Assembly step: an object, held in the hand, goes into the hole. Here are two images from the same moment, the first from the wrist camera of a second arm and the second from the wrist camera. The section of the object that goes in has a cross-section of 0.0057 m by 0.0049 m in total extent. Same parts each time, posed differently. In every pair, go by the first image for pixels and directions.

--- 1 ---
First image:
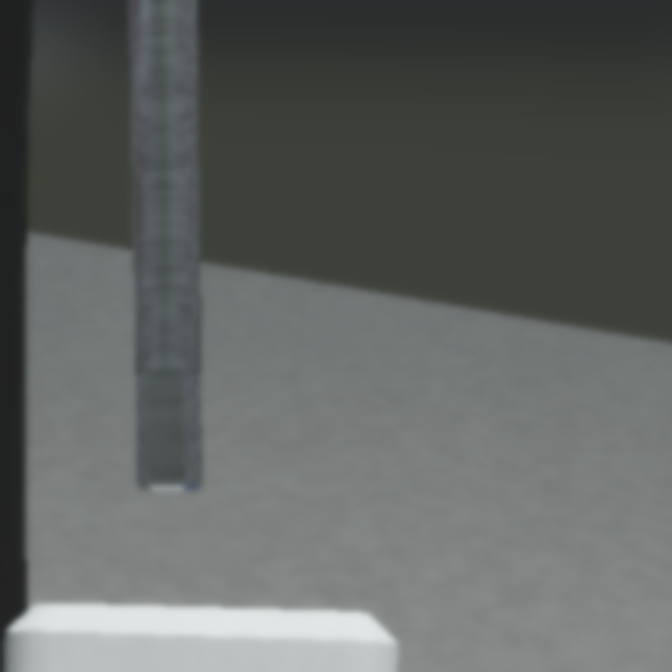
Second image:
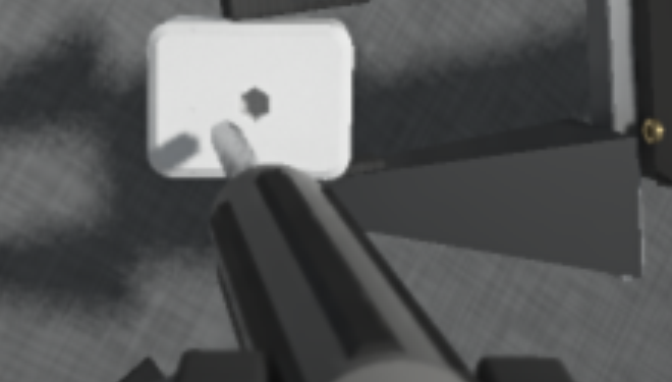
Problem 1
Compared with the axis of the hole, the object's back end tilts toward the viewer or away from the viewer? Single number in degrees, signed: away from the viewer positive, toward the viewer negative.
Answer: -9
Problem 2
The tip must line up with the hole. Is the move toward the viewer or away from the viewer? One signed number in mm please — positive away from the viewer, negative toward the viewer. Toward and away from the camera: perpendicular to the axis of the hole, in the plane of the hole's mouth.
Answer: -4.7
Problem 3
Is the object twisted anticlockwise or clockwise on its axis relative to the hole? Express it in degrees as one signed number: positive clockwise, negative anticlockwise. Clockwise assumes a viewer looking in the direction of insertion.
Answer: 0
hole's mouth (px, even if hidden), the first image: (207,623)

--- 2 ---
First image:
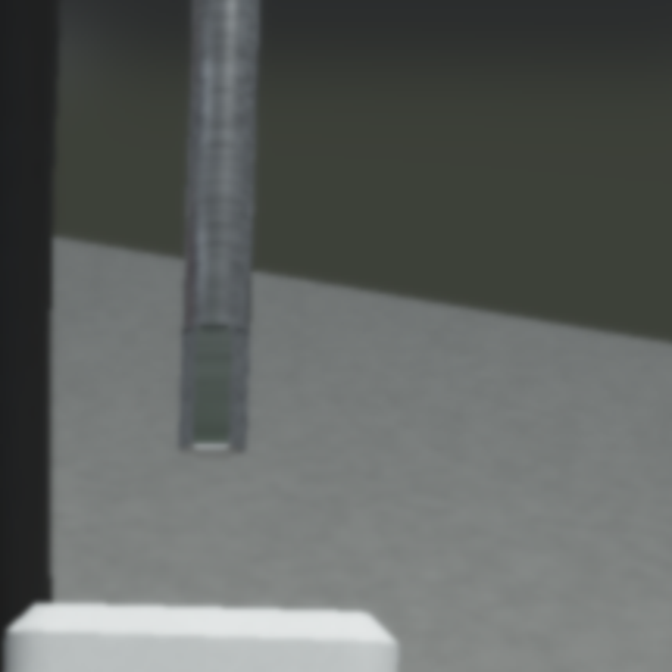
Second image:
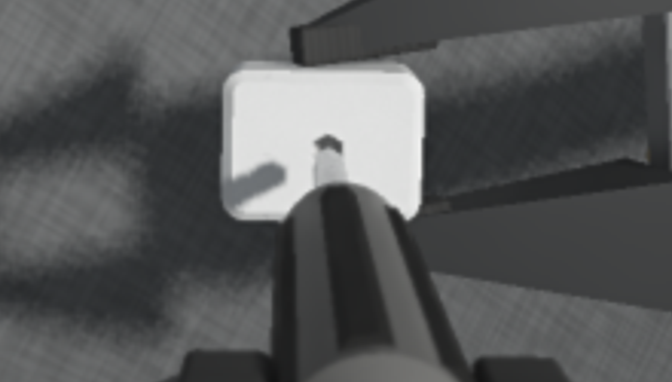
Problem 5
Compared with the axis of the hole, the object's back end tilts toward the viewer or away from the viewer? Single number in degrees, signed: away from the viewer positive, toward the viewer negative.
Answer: -1
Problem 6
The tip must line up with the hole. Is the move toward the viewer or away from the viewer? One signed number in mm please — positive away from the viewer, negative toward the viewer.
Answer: -0.1
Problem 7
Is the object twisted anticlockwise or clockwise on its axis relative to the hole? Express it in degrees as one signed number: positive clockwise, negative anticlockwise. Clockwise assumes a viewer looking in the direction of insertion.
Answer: 0
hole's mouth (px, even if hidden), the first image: (207,623)

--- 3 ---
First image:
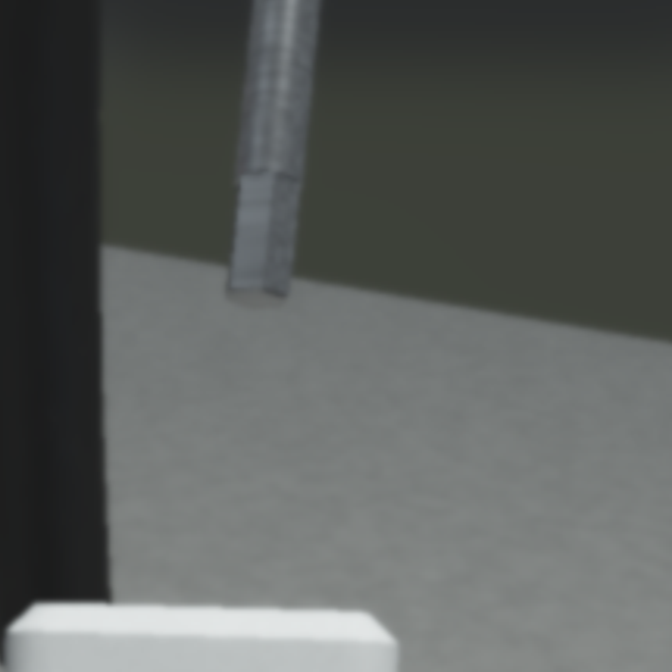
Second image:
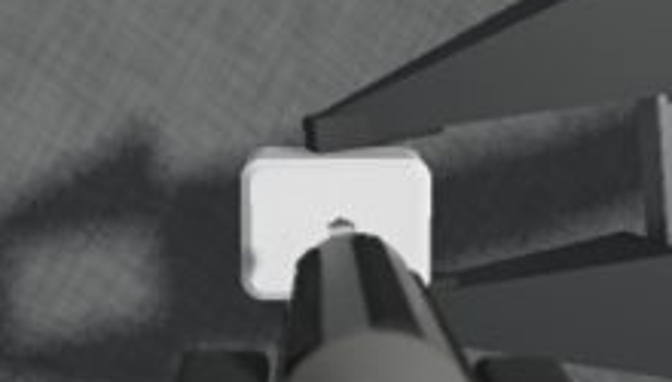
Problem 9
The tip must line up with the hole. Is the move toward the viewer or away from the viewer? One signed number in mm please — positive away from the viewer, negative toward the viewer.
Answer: 0.0
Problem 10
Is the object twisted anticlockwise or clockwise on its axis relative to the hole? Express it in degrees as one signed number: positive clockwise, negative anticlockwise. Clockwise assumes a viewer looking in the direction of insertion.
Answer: +20
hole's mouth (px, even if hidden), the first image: (207,623)

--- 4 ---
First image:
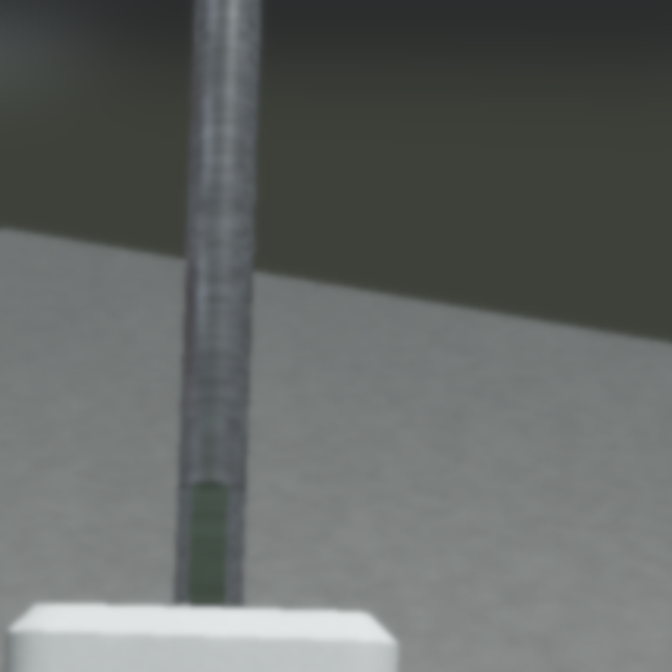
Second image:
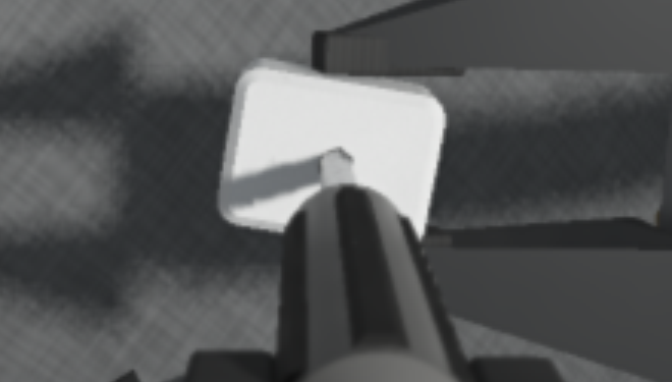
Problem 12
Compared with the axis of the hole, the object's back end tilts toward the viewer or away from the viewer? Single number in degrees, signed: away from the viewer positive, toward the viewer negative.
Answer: 0
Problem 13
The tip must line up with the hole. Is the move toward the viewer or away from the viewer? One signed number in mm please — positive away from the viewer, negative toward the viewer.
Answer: 0.0
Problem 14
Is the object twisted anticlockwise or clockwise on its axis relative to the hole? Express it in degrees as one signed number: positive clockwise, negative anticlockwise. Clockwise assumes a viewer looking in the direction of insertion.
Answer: 0
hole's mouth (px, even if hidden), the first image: (207,623)
